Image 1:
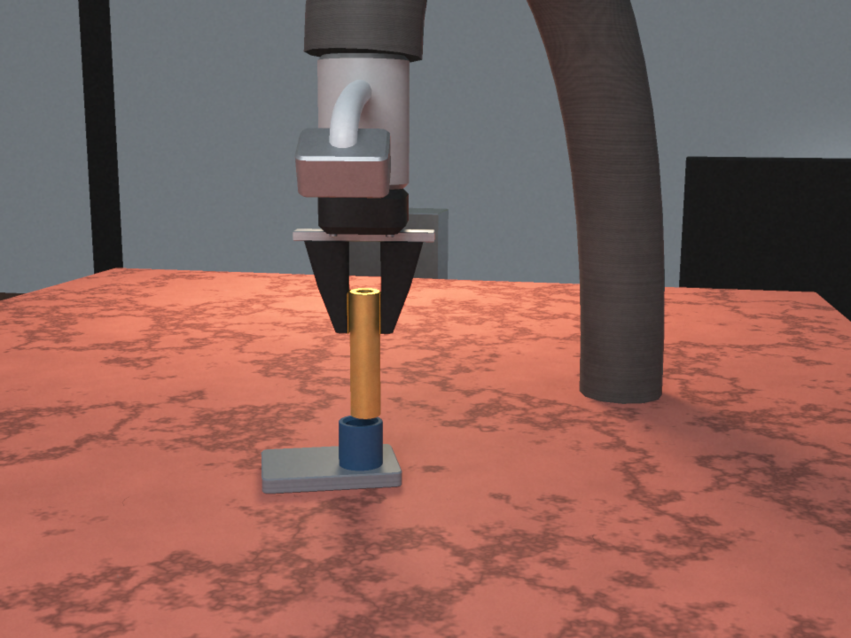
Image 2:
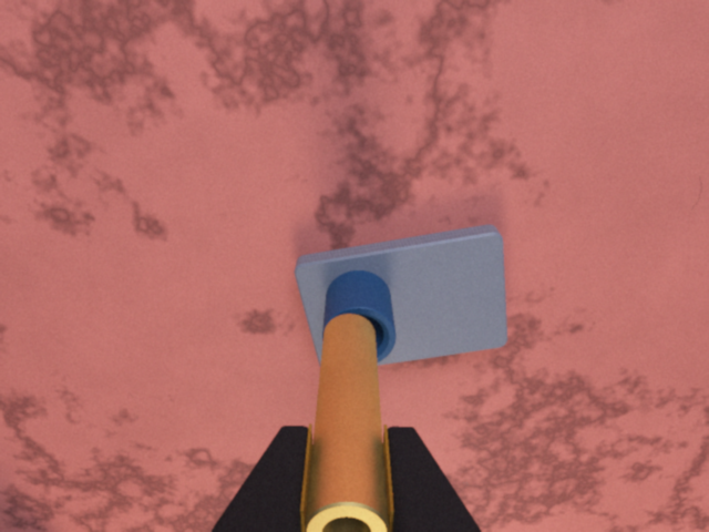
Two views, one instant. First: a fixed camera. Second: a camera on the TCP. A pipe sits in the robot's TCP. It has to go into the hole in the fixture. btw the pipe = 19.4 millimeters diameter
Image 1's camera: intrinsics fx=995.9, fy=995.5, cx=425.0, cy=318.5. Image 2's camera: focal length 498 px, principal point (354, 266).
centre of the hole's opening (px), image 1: (360, 420)
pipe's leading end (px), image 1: (365, 413)
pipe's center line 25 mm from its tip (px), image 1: (365, 376)
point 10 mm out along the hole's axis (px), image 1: (360, 405)
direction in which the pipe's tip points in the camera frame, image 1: [-0.01, 0.97, 0.24]
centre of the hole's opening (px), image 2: (359, 338)
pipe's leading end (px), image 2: (349, 336)
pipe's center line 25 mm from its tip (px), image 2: (348, 378)
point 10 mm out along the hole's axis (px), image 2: (359, 354)
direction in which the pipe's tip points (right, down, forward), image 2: [0.00, -0.43, 0.90]
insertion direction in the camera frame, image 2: [0.00, -0.47, 0.88]
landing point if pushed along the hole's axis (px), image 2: (349, 326)
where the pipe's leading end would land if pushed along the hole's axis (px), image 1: (365, 423)
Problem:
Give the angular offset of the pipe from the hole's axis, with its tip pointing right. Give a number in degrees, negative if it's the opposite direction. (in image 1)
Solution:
0
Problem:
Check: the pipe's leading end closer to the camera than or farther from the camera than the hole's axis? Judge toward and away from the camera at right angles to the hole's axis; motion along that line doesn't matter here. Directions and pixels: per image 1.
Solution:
closer
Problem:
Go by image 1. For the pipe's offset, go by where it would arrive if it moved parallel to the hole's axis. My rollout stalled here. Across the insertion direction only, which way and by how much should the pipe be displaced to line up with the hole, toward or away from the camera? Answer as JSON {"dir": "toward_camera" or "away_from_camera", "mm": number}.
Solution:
{"dir": "away_from_camera", "mm": 6.1}
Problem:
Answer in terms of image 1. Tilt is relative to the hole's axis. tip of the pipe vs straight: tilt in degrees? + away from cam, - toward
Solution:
+3°
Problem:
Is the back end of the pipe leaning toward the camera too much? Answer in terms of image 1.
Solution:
Yes
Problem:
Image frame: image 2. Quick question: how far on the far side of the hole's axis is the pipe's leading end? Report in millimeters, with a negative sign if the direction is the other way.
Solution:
-5.9
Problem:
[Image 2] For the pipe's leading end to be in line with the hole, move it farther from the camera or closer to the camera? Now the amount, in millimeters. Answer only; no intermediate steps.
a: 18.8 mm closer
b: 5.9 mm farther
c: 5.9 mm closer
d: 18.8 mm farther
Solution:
b
